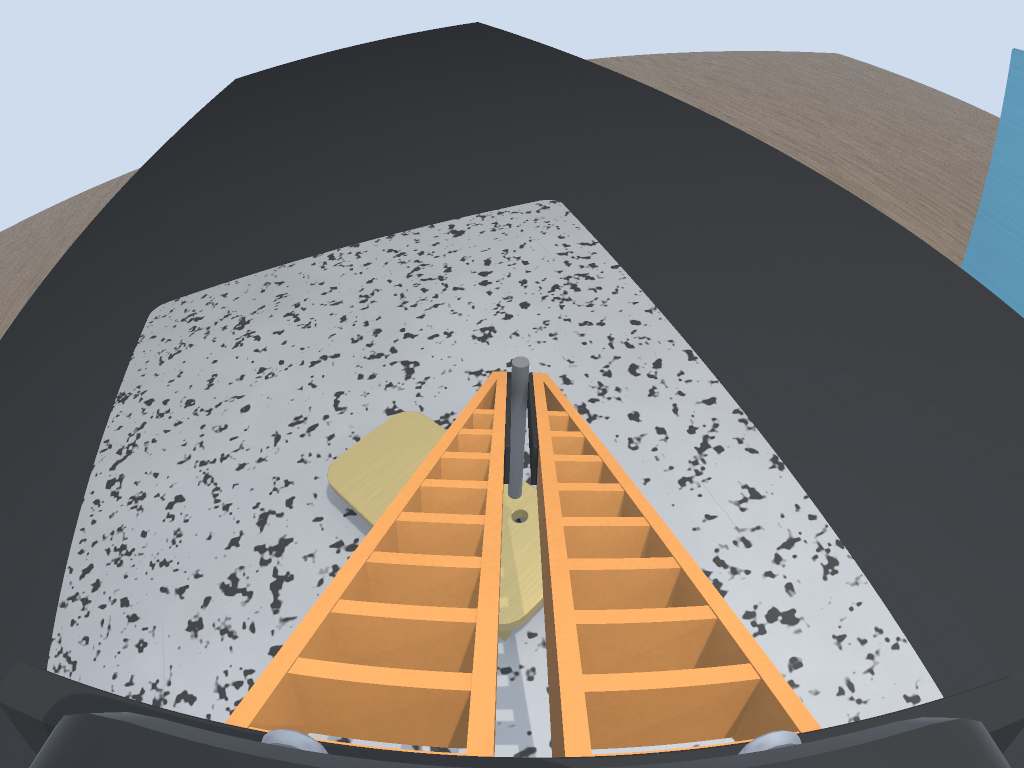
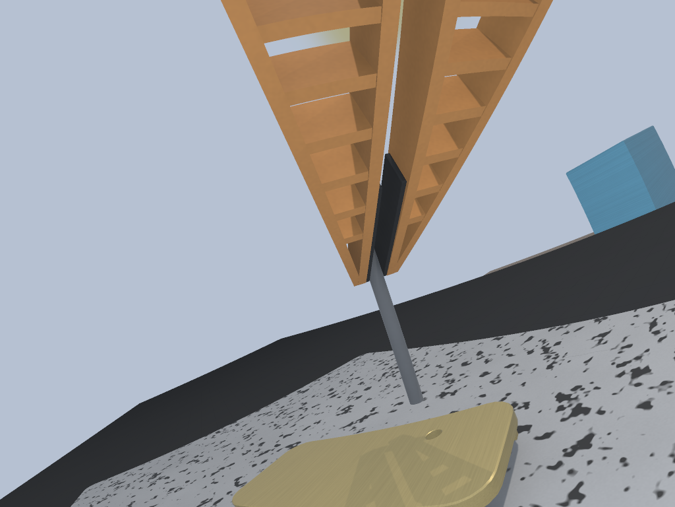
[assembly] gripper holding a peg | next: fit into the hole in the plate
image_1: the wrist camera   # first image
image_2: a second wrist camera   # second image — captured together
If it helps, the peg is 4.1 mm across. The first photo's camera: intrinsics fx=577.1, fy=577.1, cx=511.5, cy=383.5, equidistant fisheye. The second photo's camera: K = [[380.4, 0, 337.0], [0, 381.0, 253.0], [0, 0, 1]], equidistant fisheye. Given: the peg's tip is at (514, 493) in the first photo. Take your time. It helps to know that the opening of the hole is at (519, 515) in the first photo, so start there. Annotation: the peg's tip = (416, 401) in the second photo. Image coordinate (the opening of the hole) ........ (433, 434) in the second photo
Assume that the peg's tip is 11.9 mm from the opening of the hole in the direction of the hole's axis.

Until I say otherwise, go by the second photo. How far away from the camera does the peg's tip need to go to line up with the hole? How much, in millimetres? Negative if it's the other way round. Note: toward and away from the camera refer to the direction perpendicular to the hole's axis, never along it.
0.2
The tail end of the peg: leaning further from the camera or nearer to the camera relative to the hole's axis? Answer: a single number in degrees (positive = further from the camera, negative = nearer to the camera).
0.9
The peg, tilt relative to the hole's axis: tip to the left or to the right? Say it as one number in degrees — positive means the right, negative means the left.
-7.5
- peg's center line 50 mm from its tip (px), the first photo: (520, 365)
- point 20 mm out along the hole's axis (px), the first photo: (512, 476)
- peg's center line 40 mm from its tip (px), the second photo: (373, 269)
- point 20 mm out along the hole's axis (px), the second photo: (406, 377)
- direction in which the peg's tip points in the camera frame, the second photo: [0.31, 0.94, -0.11]
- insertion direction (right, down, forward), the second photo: [0.44, 0.89, -0.10]
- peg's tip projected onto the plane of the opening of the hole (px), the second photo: (432, 434)
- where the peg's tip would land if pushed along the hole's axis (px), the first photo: (518, 516)
